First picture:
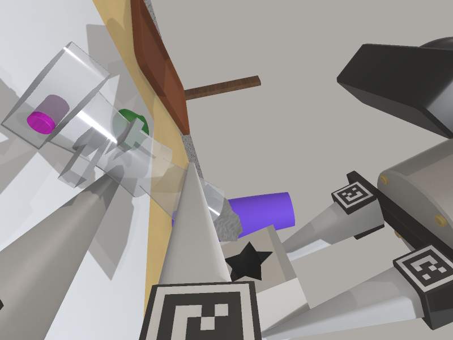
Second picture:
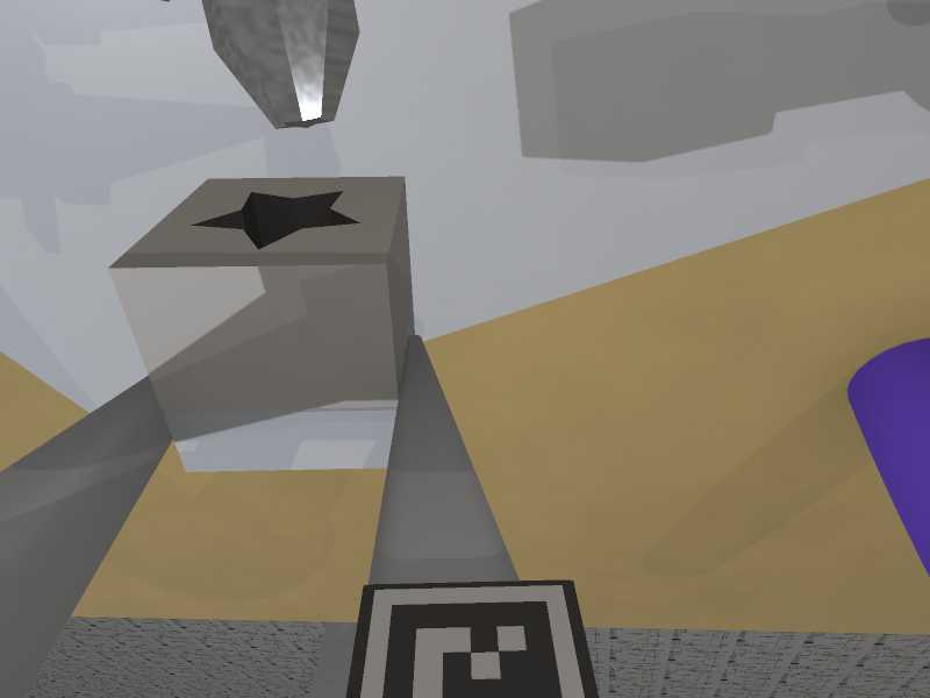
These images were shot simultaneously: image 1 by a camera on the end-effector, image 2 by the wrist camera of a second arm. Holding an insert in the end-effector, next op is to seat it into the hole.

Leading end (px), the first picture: [235, 233]
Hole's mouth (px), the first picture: [246, 262]
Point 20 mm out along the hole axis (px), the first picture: [230, 230]
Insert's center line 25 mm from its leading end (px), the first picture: [197, 205]
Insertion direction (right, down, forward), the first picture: [0.37, 0.81, 0.45]
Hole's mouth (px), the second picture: [282, 214]
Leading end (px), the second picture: [304, 123]
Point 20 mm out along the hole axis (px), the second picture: [254, 68]
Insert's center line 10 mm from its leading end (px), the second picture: [287, 44]
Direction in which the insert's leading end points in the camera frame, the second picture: [0.16, 0.96, 0.25]
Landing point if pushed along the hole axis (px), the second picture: [318, 215]
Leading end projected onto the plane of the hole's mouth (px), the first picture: [245, 253]
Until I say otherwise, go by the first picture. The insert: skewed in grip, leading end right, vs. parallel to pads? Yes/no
Yes
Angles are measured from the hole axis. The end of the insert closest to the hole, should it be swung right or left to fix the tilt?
It should be swung left.
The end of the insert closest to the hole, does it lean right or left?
It leans right.
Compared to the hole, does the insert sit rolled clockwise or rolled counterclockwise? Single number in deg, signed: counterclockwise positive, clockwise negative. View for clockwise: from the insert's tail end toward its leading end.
-25.5
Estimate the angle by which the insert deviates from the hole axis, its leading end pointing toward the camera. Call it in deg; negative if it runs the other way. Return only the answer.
-5.8
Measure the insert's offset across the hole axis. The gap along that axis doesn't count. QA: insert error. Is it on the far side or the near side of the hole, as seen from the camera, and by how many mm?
Far side, 5 mm
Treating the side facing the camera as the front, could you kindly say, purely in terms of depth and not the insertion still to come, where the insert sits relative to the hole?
Behind it
